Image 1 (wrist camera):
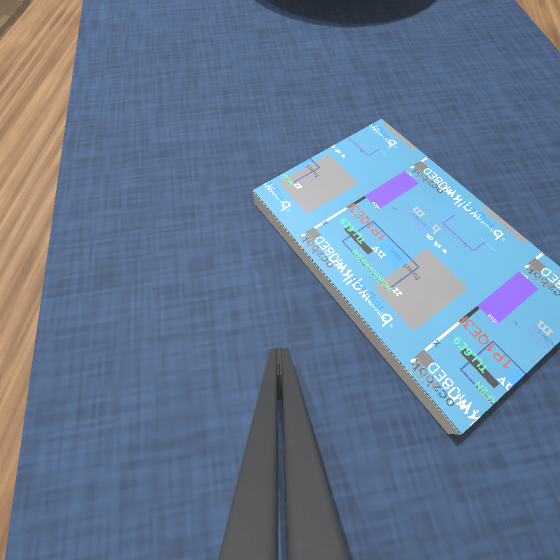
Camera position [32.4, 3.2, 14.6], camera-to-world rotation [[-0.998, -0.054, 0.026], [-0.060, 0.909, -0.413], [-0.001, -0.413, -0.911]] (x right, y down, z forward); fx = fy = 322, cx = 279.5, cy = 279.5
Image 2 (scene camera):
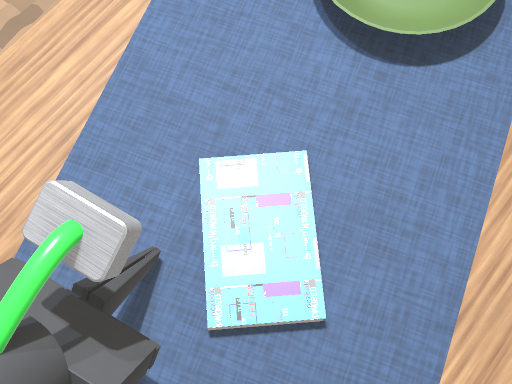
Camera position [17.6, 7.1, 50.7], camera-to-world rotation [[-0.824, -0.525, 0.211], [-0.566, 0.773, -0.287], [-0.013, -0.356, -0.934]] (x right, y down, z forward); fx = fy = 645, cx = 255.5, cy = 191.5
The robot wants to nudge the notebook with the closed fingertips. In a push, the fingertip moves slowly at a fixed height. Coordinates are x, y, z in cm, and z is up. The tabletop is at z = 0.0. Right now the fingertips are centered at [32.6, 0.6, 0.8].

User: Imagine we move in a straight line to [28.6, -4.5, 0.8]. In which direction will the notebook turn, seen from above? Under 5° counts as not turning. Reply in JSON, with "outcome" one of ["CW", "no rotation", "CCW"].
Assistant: {"outcome": "CW"}

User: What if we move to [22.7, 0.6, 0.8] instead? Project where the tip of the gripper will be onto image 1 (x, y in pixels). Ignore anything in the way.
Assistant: [519, 372]
